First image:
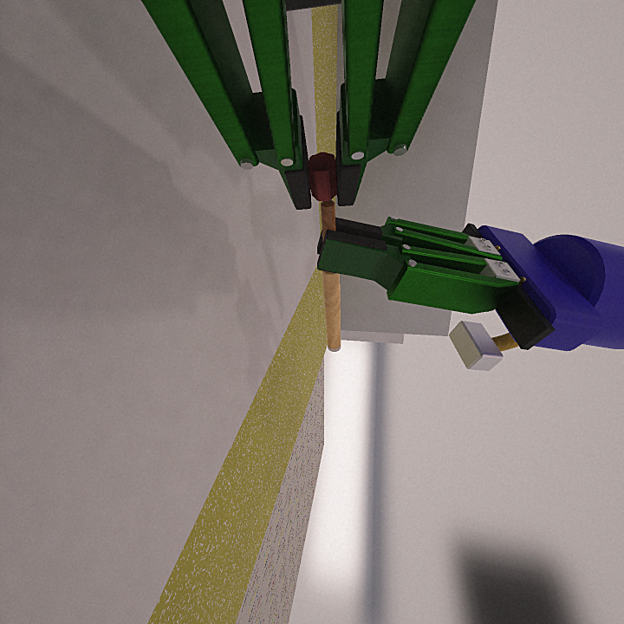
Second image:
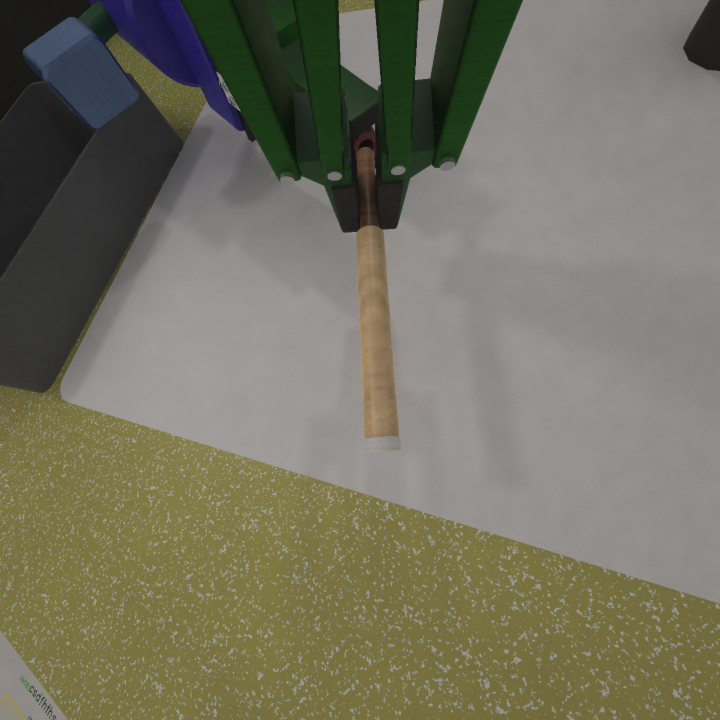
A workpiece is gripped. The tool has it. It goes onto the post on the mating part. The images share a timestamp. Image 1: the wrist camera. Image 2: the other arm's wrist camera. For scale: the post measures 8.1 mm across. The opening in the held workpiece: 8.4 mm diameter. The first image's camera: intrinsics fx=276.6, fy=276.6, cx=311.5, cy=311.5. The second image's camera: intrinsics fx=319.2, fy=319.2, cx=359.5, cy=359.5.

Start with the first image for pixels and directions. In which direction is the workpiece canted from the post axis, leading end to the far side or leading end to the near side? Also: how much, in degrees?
17.3° to the far side
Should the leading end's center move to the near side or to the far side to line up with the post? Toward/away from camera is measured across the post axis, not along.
near side
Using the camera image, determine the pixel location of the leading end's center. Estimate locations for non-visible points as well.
(324, 192)
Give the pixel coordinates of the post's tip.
(327, 200)
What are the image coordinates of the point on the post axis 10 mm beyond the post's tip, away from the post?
(326, 181)
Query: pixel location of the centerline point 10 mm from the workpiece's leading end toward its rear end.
(323, 176)
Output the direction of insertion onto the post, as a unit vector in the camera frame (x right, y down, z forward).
[0.09, 0.68, 0.73]
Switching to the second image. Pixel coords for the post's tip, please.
(365, 152)
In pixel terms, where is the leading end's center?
(366, 148)
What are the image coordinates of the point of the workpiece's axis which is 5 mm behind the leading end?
(362, 141)
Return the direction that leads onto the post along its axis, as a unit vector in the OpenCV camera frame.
[0.04, 0.95, -0.32]
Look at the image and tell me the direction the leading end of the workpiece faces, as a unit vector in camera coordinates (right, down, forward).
[0.33, 0.87, -0.36]
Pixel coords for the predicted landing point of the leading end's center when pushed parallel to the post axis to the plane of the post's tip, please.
(366, 154)
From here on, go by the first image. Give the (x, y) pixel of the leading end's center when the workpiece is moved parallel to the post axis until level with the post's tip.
(325, 199)
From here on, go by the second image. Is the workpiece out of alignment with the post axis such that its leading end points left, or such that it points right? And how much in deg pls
17.3° right
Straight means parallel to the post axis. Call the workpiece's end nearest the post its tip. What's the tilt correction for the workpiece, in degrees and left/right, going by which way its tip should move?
17.3° left
